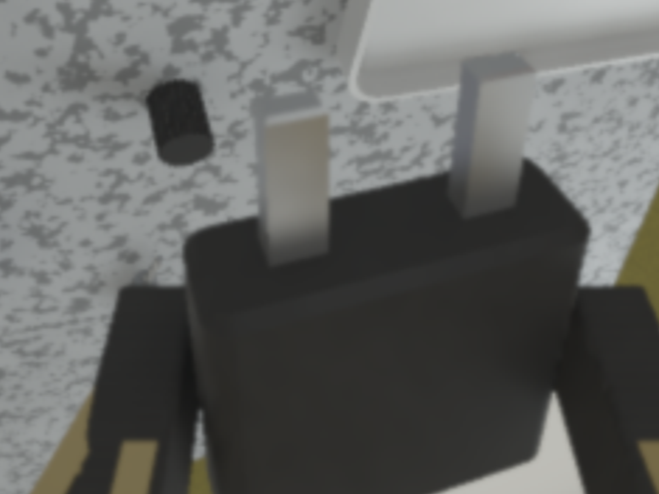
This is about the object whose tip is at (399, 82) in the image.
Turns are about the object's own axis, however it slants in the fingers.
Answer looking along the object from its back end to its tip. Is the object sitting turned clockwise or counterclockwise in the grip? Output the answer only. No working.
Clockwise
